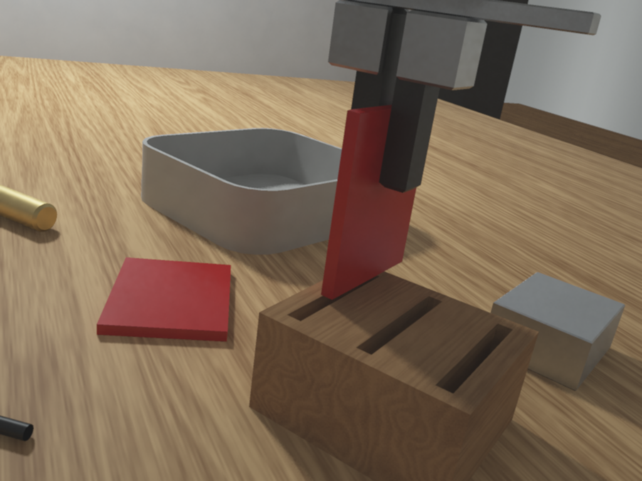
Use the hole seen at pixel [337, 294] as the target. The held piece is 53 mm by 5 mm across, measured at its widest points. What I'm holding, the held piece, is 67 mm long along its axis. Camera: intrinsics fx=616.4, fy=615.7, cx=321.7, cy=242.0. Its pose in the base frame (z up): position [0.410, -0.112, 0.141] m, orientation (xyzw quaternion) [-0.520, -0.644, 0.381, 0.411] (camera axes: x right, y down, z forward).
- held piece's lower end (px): (364, 277)
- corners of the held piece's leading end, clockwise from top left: (320, 295), (391, 258), (402, 262), (332, 300)
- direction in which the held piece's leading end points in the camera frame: [-0.13, 0.92, 0.37]
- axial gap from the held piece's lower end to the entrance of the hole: 1 mm
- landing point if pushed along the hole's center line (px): (364, 280)
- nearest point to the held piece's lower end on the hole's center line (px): (337, 291)
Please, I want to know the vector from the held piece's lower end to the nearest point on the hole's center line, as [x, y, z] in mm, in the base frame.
[16.3, -9.2, 0.0]
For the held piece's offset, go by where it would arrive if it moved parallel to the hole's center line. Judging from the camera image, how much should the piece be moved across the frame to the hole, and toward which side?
9 mm toward the left
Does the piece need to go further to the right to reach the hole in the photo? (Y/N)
N
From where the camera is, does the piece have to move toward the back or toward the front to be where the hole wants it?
front
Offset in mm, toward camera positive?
-16 mm
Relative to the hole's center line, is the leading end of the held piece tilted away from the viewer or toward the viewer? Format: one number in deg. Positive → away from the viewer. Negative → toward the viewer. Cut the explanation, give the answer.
0
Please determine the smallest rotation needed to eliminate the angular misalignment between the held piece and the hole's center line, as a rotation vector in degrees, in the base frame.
[0, 0, 0]
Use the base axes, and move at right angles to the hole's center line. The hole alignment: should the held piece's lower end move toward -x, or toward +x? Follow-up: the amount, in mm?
16 mm +x
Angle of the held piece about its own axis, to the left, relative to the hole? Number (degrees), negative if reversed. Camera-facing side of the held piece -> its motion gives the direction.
1
